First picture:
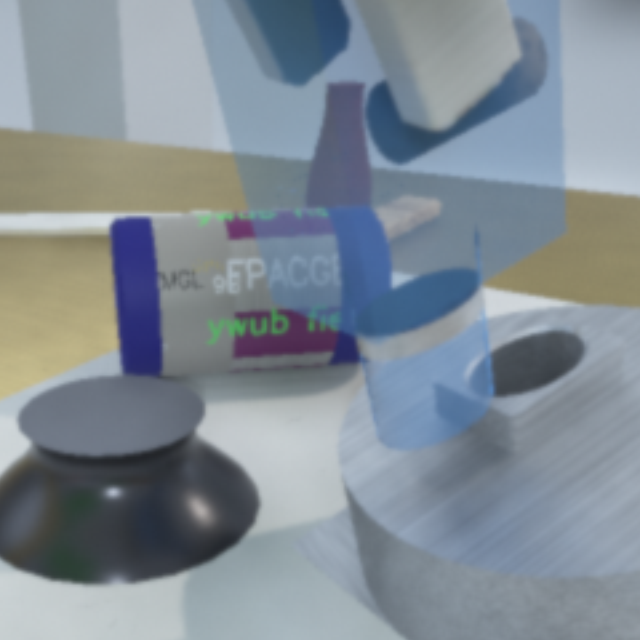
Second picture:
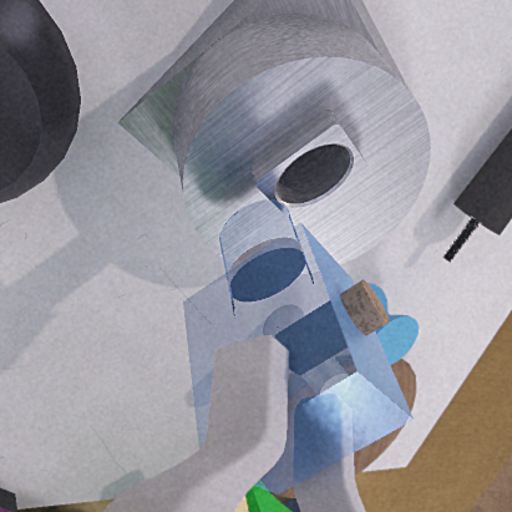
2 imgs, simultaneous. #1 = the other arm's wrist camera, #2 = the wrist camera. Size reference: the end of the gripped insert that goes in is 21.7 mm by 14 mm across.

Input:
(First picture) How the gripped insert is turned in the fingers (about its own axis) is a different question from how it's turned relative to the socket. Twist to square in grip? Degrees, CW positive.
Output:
+6°
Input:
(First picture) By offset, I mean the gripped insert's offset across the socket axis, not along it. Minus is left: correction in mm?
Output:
15.1 mm
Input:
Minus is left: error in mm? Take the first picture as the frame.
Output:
-15.1 mm
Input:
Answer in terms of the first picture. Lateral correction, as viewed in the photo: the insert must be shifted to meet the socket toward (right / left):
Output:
Right
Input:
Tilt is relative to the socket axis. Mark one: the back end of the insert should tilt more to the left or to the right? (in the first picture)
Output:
right
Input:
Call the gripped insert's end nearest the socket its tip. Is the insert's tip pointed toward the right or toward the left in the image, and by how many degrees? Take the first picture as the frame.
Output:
Toward the right, 2°
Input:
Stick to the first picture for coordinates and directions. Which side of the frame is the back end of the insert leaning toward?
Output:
Left
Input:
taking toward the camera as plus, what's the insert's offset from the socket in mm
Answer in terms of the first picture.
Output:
+15.3 mm
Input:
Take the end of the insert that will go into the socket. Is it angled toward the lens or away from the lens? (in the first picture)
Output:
Toward the lens
